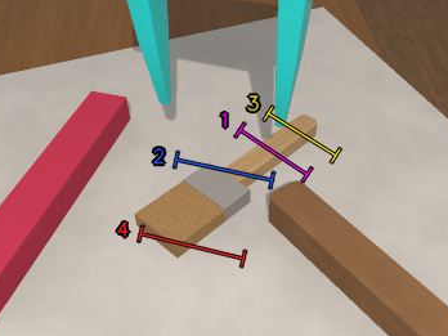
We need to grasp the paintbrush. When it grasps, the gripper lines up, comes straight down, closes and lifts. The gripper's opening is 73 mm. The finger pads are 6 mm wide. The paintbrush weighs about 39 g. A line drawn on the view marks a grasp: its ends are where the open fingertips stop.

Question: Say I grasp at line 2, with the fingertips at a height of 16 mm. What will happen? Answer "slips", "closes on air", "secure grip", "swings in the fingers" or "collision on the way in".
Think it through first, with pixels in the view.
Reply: Open fingertips: [176, 159] and [271, 180]
Way in: clear.
Between the pads: nothing. They close 3 mm short of it.
Answer: closes on air
